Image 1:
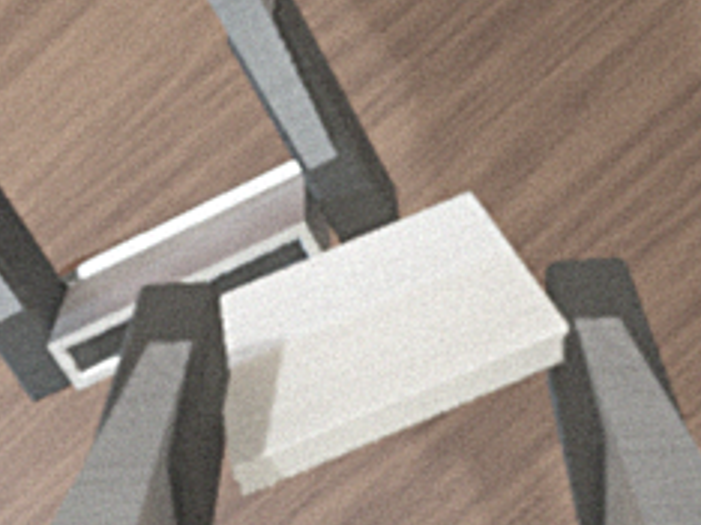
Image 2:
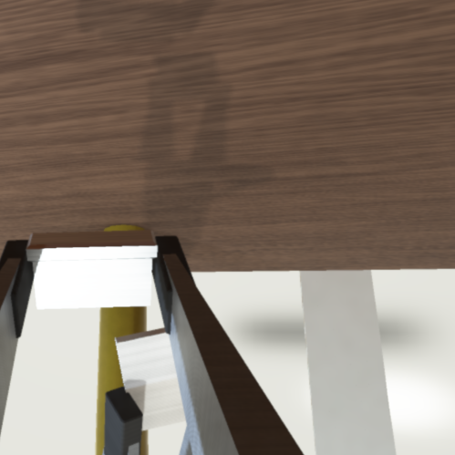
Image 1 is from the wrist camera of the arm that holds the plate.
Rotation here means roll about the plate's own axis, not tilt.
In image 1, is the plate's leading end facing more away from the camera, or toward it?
away
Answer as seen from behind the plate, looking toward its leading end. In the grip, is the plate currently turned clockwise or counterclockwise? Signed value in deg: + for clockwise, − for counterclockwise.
-18
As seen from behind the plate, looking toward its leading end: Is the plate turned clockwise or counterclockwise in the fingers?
counterclockwise
